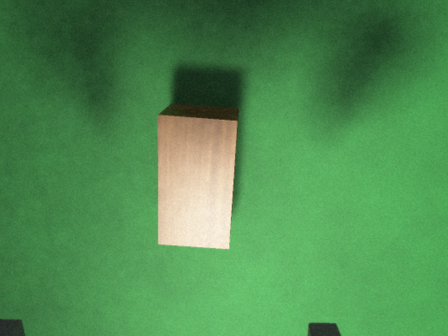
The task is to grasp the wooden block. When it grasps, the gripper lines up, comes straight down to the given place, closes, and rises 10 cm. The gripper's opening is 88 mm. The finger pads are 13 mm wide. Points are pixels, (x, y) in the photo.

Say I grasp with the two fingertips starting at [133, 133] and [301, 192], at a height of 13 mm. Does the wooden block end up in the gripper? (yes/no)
yes
